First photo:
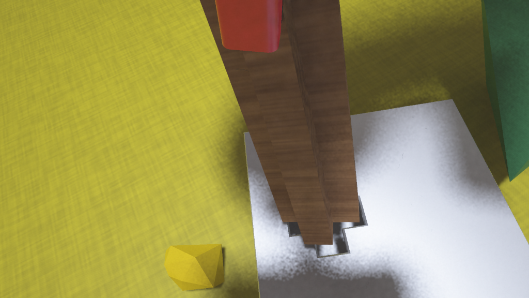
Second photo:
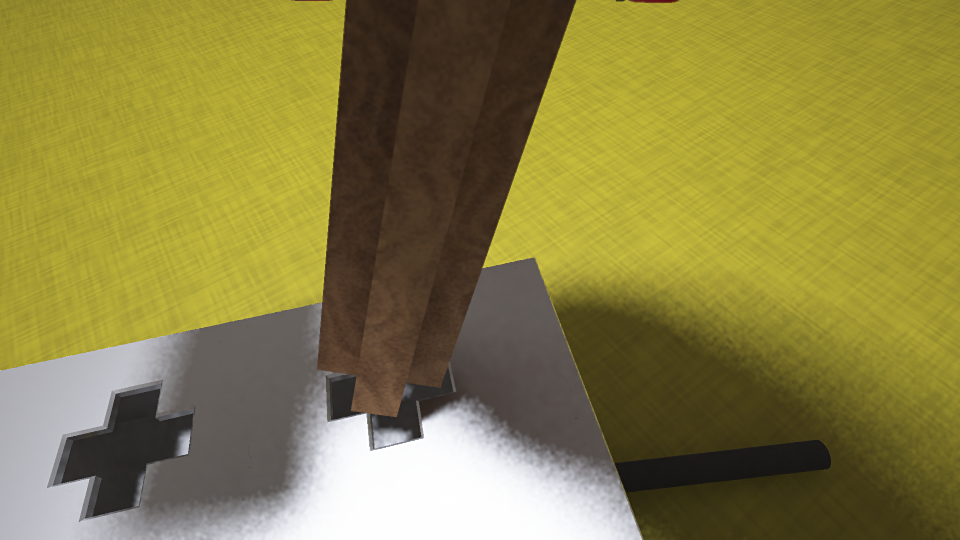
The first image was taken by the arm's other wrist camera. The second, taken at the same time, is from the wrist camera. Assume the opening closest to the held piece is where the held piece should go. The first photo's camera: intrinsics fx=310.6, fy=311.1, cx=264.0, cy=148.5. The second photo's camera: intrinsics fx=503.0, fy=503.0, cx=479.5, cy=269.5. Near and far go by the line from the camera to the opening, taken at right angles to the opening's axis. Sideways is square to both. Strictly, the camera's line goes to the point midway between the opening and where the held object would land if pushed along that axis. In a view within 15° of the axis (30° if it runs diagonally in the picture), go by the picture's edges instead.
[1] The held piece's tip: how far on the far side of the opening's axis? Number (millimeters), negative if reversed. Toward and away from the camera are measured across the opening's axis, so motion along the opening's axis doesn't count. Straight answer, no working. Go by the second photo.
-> 2
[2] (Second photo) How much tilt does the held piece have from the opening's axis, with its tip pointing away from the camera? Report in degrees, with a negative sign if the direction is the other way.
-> -1.0
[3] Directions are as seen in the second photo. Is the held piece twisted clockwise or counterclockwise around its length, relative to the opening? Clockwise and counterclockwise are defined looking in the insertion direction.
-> clockwise
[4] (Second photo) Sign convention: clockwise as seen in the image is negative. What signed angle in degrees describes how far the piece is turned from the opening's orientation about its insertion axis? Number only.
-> -13.3
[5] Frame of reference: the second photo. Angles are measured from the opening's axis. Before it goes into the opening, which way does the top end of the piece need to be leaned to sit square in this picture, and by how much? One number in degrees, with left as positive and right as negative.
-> 20.8°
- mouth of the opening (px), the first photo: (325, 215)
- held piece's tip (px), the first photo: (320, 211)
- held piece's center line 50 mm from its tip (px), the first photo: (293, 95)
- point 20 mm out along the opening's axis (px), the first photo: (328, 197)
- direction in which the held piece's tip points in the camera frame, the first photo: [0.25, 0.73, 0.64]
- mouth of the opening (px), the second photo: (389, 383)
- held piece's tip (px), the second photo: (382, 361)
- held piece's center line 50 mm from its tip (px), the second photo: (422, 174)
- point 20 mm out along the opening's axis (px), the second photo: (370, 340)
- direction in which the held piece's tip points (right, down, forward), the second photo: [-0.25, 0.73, 0.64]
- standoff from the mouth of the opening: 7 mm
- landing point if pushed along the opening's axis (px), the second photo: (388, 375)
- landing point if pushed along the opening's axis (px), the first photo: (319, 216)
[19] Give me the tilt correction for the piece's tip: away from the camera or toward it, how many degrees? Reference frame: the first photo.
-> Away from the camera, 16.8°
